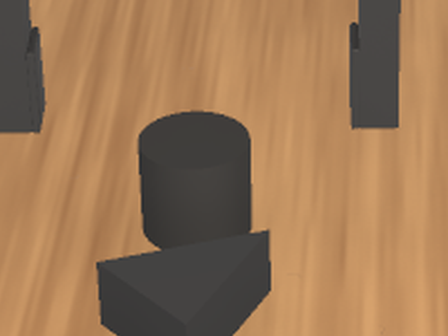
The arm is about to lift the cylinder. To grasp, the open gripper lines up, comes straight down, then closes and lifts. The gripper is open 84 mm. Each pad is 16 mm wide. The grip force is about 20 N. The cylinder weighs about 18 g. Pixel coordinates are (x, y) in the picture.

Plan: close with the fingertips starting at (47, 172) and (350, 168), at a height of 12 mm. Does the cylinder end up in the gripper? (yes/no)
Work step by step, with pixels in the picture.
Way in: clear.
The fingers overlap it by 16 mm from their tips.
Width at the pads: 29 mm
Once gripped, the pads press on it about 10° from head-on.
Weight: about 18 g
Center of mass: (195, 182), 10 mm horizontally from the middle of where it's gripped
The pads can hold that.
Answer: yes
